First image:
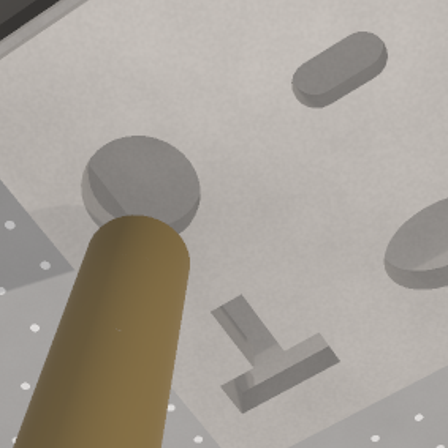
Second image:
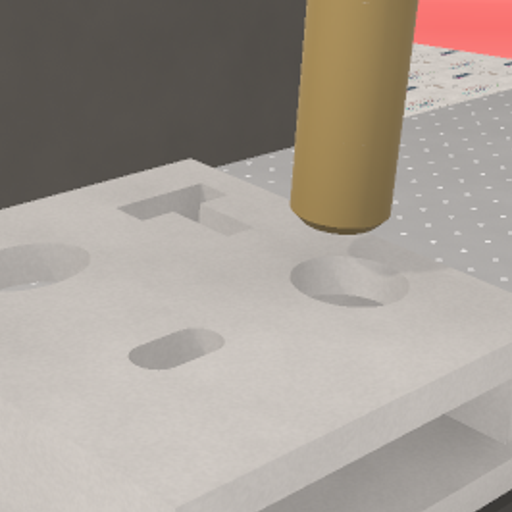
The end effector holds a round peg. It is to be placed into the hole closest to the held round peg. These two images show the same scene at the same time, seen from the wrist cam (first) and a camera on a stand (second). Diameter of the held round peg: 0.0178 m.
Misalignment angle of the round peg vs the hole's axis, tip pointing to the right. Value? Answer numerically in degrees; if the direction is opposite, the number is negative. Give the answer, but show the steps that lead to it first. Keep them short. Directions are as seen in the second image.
Tip at [339, 219]
30 mm back along its center line: [357, 45]
If it were straight, that would be at [357, 45]
The difference has a component of 0.0 px to the left
At about 6.12 px/mm, that's 0.0 / 6.12 = 0.0 mm
Its rear end leans asin(0.0 / 30) = 0° that way
=> 0

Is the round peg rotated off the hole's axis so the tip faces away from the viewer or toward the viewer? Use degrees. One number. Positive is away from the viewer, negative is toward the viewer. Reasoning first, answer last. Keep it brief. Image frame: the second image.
If it were straight, the round peg would be seen about 69° from end-on
It's seen about 69° from end-on
Its rear end leans 69 - 69 = 0°
=> 0

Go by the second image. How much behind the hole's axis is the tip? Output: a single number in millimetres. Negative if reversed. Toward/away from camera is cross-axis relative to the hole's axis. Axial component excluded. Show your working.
The second image: tip at [339, 219], hole at [349, 280]
The first image: tip at [139, 256], hole at [140, 191]
Let g be the gap along the axis, d the offset away from the second image's camera, and s the offset to the right in the second image
s ≈ -3.0 mm
In the second image it looks 10.4 mm out along the axis: 0.91 g + 0.41 d = 10.4
In the first image it looks 10.9 mm out along the axis: 0.41 g + 0.91 d - 0.01 s = 10.9
Solving: g = 7.6 mm, d = 8.5 mm
=> 8.5

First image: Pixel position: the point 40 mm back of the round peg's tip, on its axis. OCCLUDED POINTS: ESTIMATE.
[104, 388]

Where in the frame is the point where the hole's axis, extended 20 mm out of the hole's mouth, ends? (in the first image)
[125, 241]

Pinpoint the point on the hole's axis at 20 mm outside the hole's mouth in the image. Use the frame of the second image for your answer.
[362, 169]

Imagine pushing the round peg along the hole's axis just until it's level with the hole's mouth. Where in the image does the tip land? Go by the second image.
[334, 259]

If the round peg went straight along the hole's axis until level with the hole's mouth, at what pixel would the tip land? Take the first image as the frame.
[144, 237]

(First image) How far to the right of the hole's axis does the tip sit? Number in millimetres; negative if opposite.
2.8
